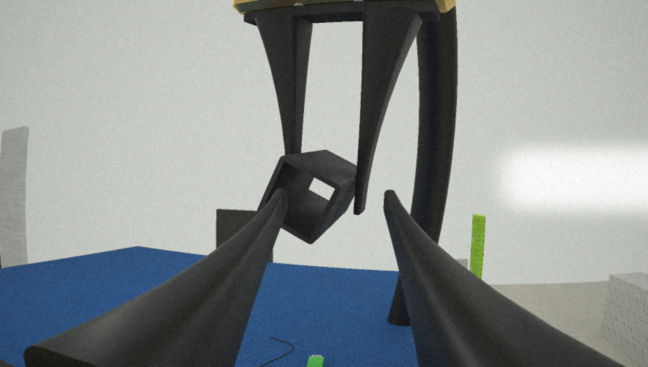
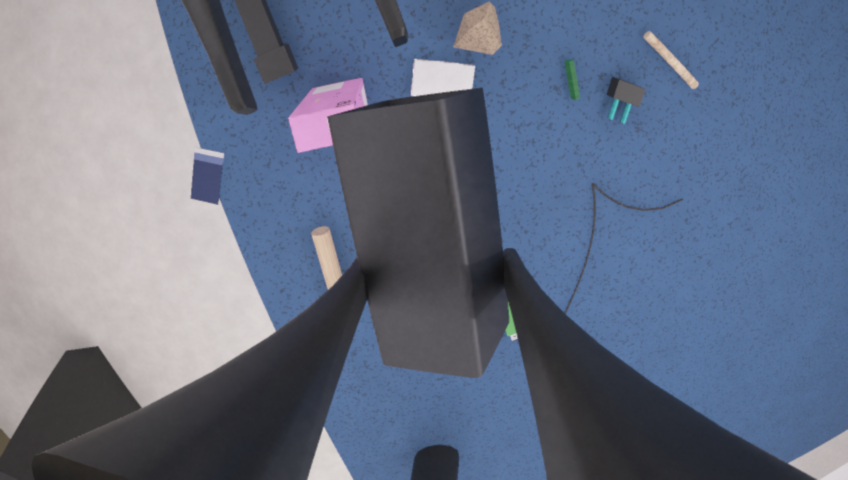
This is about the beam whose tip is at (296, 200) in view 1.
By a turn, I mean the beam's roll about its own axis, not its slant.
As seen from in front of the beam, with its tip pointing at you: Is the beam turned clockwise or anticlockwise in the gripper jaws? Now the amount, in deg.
22 degrees clockwise

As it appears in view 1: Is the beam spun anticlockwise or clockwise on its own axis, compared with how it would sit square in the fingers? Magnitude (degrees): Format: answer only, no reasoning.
22 degrees clockwise

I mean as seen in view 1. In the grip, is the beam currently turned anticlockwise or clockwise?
Clockwise
